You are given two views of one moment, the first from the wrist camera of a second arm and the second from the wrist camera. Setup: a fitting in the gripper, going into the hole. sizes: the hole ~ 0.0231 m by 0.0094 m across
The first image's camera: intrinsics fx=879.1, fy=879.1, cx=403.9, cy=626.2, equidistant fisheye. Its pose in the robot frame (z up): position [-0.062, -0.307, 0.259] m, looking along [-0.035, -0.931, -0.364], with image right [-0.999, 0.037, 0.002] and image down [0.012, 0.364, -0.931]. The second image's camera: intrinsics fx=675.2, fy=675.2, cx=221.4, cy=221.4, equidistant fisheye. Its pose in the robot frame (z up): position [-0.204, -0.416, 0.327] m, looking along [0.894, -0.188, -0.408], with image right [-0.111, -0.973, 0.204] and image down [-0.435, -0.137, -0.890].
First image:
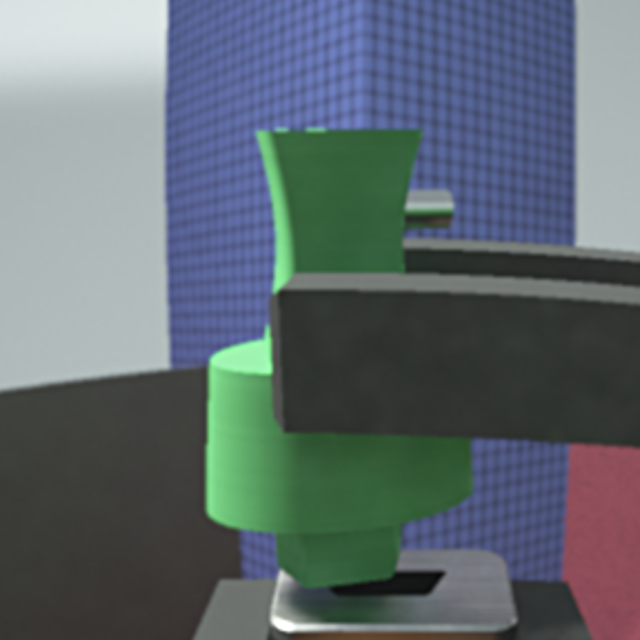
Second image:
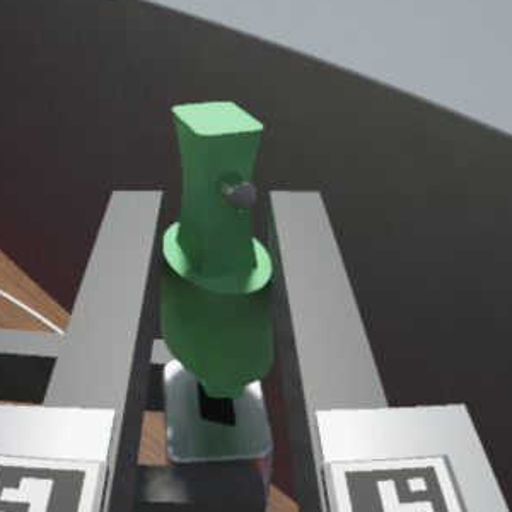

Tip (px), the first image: (344, 571)
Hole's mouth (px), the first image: (382, 582)
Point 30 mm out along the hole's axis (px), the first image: (381, 422)
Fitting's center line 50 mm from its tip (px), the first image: (339, 287)
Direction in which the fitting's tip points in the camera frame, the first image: [-0.01, 0.84, 0.54]
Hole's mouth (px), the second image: (215, 398)
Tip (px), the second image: (214, 377)
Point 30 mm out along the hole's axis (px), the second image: (214, 307)
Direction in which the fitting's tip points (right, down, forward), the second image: [-0.01, 0.90, 0.44]
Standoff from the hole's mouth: 0.0022 m
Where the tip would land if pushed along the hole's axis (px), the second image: (214, 383)
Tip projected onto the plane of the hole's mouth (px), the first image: (344, 581)

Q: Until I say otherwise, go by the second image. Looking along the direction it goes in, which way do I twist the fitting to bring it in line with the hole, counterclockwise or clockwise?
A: Twist it 15.2° clockwise.

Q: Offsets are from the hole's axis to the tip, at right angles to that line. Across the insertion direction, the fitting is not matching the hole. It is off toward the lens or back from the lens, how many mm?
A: Back from the lens, 6.7 mm.

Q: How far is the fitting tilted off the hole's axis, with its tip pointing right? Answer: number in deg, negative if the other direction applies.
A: -0.6
